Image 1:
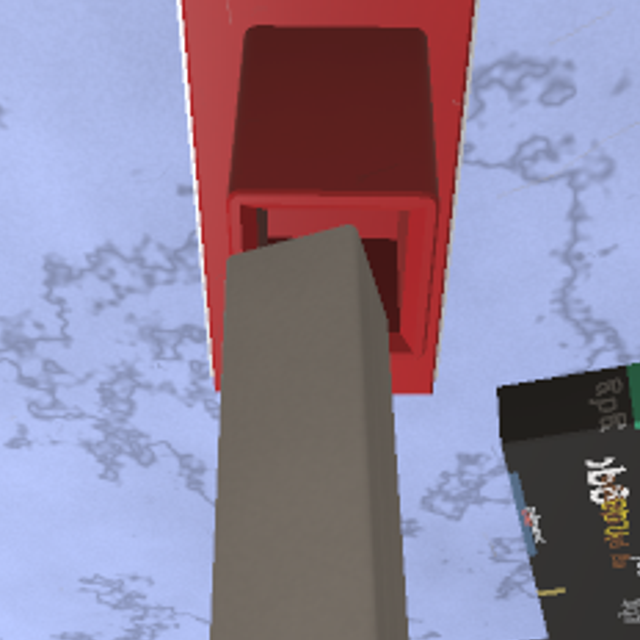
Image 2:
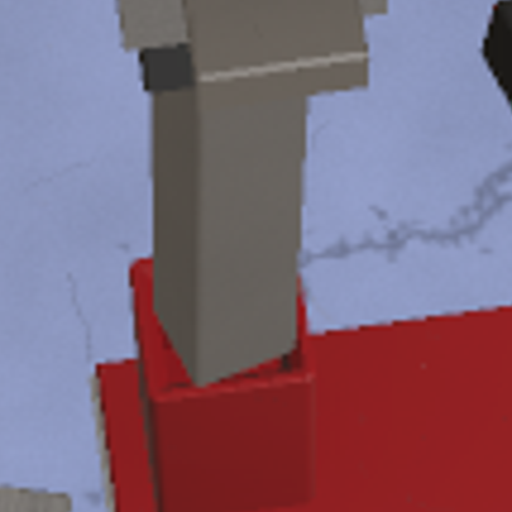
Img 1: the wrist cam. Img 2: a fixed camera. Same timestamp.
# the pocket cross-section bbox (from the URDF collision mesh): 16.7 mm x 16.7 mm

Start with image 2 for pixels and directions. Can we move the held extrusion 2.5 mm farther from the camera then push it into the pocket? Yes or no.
No. Swing the held extrusion's rear end 2 degrees left, pivoting on its leading end. Twist it 17 degrees clockwise, as seen from its rear end. Then make that move, and push it straight in.
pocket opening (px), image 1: (331, 282)
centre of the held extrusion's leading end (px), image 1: (309, 293)
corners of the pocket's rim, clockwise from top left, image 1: (255, 217), (409, 219), (400, 341), (261, 339)
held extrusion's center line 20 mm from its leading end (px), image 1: (310, 422)
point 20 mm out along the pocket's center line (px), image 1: (330, 405)
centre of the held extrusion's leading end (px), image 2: (223, 326)
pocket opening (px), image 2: (221, 317)
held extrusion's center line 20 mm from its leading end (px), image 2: (225, 240)
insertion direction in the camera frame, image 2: [0.12, 0.39, 0.91]
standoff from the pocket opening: 1.8 mm
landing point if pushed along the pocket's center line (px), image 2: (224, 333)
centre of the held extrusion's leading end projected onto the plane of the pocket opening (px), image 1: (309, 282)
